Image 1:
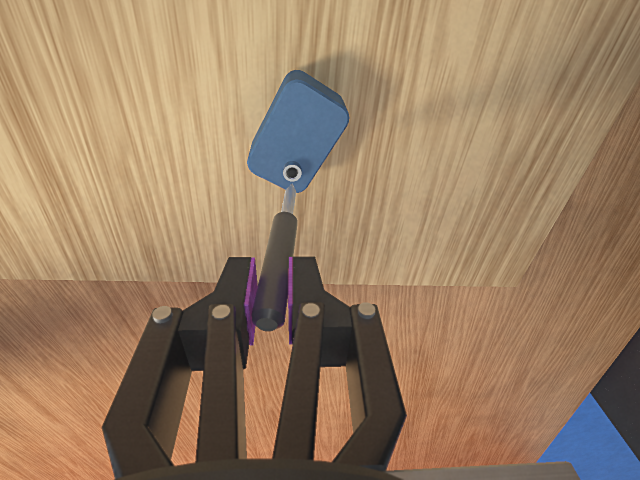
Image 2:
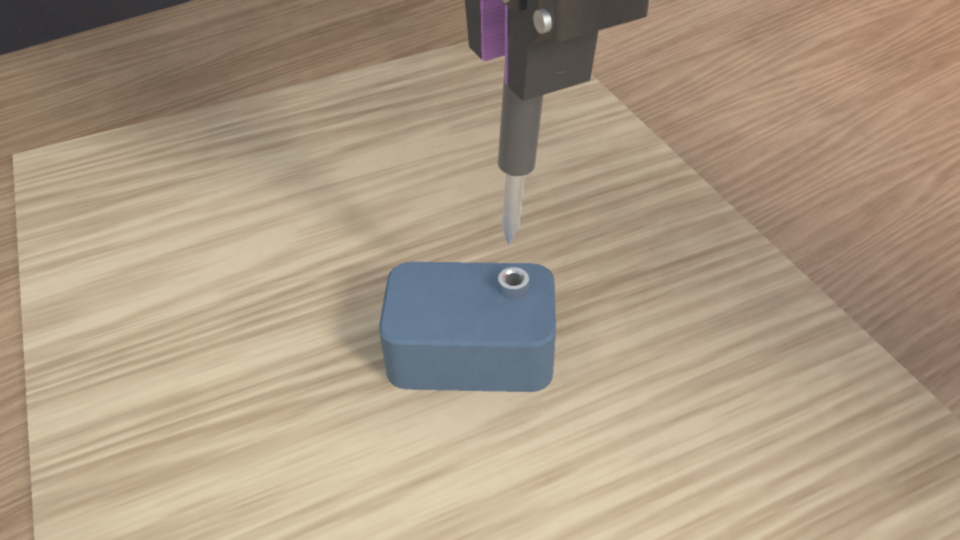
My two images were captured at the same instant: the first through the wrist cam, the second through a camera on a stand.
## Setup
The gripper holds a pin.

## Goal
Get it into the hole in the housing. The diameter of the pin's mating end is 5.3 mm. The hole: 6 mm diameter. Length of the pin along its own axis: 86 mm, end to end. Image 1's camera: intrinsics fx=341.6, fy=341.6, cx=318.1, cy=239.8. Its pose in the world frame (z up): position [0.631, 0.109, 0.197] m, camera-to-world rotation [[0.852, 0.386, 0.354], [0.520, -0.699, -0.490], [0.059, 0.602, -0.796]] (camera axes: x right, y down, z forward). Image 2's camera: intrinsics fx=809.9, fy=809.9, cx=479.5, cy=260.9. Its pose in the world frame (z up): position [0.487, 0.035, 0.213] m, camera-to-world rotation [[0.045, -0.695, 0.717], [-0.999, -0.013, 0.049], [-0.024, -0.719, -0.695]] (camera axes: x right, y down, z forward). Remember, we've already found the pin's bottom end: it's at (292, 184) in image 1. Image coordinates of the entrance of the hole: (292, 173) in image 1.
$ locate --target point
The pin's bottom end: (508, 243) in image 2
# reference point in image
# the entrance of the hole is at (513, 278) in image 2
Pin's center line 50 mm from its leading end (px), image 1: (280, 248)
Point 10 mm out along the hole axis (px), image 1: (292, 182)
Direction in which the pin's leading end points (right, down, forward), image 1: [0.03, -0.62, 0.78]
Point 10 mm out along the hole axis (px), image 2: (513, 255)
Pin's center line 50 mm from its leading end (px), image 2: (521, 111)
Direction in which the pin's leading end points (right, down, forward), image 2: [-0.04, 0.67, 0.74]
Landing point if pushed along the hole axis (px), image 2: (508, 279)
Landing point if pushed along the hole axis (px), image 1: (292, 170)
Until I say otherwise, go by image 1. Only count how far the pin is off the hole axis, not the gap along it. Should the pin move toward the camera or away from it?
away
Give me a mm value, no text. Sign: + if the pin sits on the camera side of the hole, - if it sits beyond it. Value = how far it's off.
1.7
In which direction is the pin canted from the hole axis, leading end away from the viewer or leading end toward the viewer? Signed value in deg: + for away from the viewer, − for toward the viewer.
-2
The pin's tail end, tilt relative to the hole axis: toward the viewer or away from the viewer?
Away
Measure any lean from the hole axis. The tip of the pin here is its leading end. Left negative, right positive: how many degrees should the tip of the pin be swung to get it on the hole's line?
-5°
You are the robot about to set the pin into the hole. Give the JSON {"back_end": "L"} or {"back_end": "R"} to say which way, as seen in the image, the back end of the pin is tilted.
{"back_end": "L"}
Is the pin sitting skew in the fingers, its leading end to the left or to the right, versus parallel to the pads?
Right
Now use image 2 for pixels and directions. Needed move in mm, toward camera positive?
-0.8 mm
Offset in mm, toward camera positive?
0.8 mm
